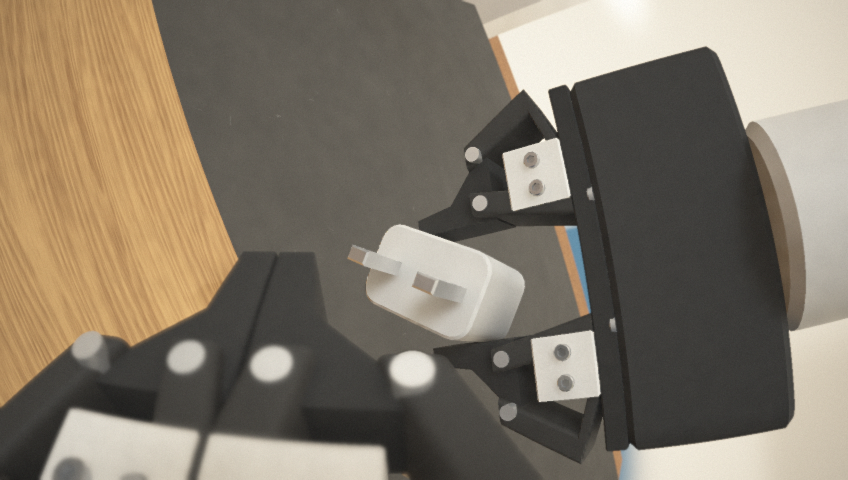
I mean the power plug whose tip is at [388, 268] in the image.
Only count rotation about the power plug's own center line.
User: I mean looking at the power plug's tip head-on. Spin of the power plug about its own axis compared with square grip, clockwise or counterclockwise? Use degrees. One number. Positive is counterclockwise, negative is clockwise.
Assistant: -28
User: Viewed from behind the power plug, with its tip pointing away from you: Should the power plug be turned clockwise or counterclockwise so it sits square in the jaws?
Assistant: clockwise
